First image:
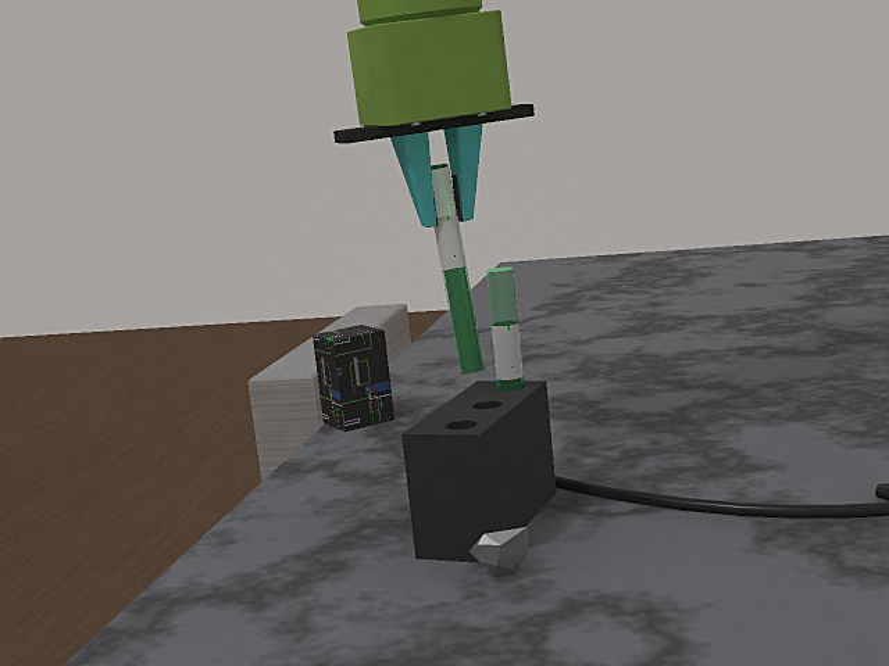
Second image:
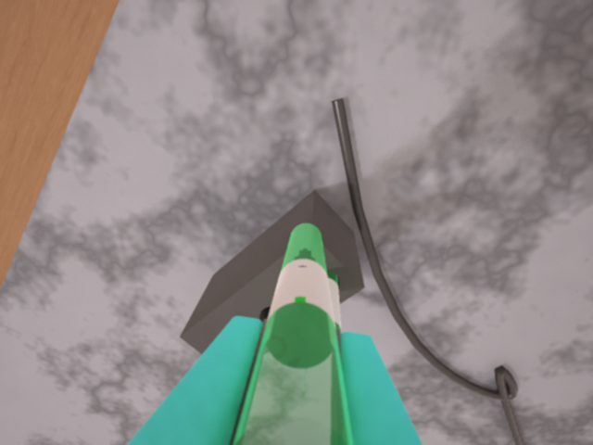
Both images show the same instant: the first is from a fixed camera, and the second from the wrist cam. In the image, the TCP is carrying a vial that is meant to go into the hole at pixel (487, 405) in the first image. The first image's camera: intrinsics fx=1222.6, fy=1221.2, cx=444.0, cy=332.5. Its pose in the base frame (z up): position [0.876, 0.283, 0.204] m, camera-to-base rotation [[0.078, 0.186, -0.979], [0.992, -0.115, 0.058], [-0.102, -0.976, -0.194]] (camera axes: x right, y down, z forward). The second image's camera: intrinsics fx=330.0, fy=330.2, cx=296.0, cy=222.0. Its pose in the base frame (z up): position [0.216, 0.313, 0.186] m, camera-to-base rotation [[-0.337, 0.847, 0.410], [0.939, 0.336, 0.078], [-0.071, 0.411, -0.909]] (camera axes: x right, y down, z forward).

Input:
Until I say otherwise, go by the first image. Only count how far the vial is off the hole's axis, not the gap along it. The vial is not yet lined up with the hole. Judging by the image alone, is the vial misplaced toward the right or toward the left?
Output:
Toward the left
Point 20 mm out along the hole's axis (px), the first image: (483, 363)
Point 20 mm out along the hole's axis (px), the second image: (267, 348)
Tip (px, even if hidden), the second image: (306, 237)
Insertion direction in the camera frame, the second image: [0.07, -0.41, 0.91]
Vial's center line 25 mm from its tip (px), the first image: (464, 324)
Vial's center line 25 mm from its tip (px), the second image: (305, 253)
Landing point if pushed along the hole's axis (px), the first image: (473, 381)
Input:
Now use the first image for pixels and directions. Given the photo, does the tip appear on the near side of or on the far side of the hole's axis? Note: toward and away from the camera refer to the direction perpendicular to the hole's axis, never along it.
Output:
Far side
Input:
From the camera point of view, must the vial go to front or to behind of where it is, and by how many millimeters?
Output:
To front, 49 mm
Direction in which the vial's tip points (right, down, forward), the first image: [0.18, 0.98, -0.05]
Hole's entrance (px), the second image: (273, 318)
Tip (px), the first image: (472, 372)
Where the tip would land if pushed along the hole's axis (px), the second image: (306, 233)
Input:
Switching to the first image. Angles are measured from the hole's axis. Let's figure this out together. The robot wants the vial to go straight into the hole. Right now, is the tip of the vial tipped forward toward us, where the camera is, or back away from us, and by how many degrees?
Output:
Forward toward us, 14 degrees.
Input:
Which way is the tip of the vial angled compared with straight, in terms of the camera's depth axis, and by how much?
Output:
Toward the camera, 14°
